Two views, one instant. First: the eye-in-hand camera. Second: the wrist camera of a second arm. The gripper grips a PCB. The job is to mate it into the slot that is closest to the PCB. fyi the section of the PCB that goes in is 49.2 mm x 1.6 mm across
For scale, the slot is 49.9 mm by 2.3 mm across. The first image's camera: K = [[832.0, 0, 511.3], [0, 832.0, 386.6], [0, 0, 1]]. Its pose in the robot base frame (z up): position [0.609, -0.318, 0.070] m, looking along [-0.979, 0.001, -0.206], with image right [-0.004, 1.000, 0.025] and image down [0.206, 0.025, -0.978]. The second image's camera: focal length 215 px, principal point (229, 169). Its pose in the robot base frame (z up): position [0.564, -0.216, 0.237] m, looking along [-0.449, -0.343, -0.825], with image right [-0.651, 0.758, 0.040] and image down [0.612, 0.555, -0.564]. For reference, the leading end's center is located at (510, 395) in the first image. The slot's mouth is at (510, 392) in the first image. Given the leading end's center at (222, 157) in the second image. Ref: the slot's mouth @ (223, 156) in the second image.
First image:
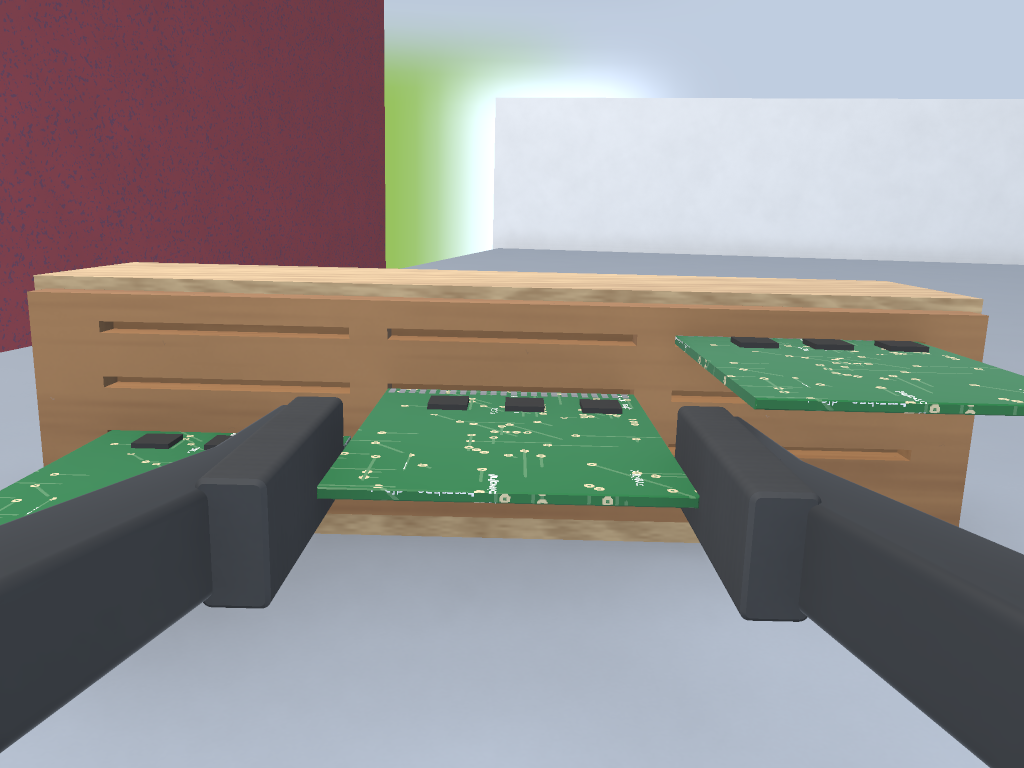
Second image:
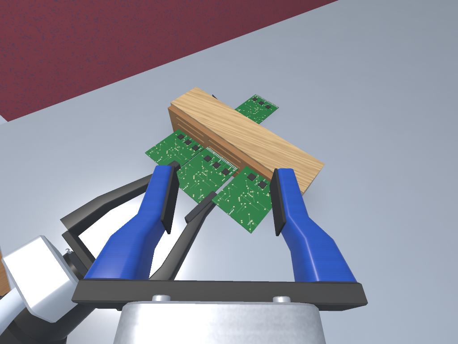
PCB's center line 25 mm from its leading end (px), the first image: (509, 426)
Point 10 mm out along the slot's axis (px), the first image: (510, 403)
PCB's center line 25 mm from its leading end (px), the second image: (208, 170)
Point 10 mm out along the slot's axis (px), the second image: (218, 161)
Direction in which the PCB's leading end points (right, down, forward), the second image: [0.65, -0.61, 0.45]
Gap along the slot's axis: 2 mm
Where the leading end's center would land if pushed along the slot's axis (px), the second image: (223, 156)
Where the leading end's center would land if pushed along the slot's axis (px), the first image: (510, 393)
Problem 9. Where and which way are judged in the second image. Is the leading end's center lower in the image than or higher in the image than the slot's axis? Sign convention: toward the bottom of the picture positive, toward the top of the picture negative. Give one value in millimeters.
0
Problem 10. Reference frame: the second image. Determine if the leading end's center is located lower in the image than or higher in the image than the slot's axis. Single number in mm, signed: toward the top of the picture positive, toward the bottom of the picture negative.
0
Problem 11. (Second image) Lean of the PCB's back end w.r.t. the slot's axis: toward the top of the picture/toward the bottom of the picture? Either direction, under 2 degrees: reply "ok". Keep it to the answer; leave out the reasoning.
ok
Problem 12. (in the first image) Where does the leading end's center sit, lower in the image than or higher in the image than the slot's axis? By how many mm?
0 mm
